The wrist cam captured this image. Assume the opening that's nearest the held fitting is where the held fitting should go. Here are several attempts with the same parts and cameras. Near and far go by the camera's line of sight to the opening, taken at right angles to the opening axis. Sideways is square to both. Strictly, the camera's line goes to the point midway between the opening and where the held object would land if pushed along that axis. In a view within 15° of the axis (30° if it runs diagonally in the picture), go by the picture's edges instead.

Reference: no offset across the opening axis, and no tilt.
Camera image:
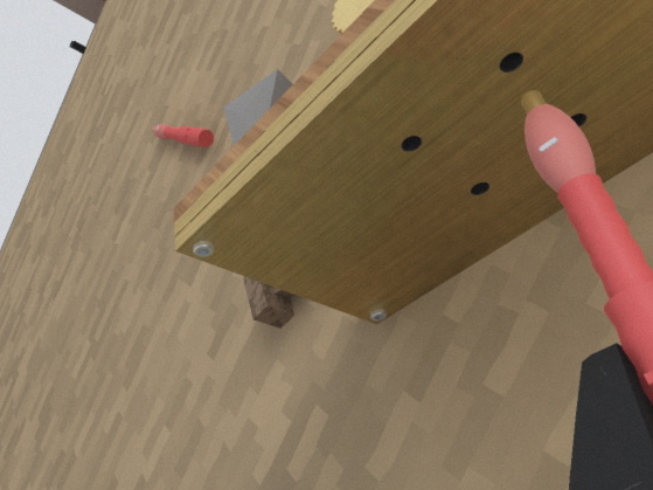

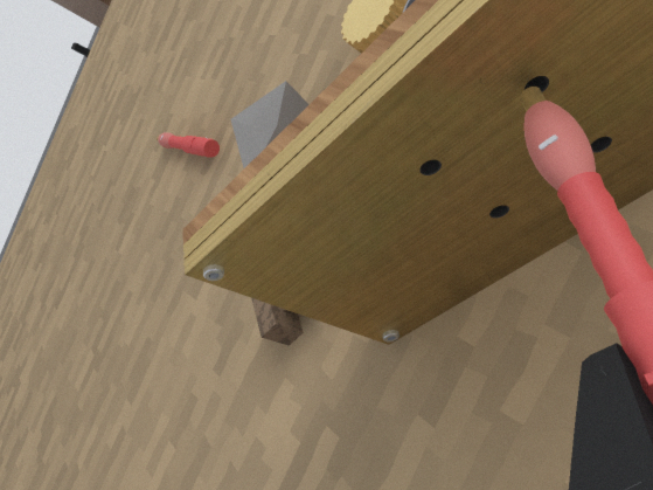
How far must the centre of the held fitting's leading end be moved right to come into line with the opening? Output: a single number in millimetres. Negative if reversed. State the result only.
1.8
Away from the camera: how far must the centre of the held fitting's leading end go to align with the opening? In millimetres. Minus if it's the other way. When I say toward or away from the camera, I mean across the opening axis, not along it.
2.2
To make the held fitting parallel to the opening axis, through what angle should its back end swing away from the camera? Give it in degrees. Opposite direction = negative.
-1
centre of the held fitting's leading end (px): [529, 94]
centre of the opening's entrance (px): [536, 86]
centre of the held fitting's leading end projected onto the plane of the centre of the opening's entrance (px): [524, 84]
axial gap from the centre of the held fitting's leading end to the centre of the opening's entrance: 3.0 mm
